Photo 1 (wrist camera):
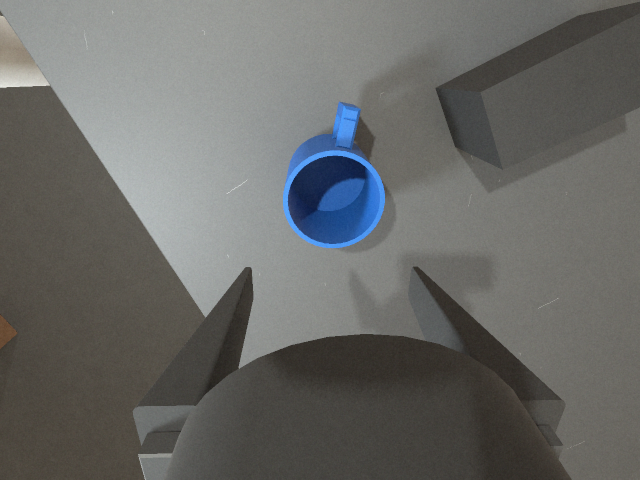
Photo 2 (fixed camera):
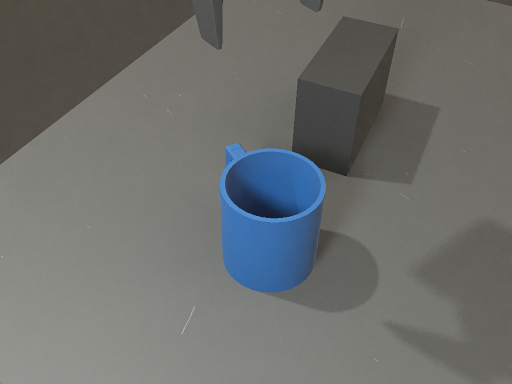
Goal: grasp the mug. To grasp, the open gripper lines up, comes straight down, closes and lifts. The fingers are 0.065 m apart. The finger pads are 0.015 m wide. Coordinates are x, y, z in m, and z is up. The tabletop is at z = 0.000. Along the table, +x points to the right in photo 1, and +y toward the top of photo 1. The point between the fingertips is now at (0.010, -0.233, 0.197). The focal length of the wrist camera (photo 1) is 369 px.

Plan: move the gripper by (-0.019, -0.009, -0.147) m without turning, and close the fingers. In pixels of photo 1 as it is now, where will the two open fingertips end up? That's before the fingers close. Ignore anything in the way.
(254, 197) and (337, 197)

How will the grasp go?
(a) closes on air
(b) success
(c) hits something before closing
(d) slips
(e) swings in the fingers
b

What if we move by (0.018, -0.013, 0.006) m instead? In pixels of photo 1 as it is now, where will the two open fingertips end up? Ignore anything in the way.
(297, 316) and (454, 314)

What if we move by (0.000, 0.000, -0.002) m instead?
(253, 279) and (408, 278)
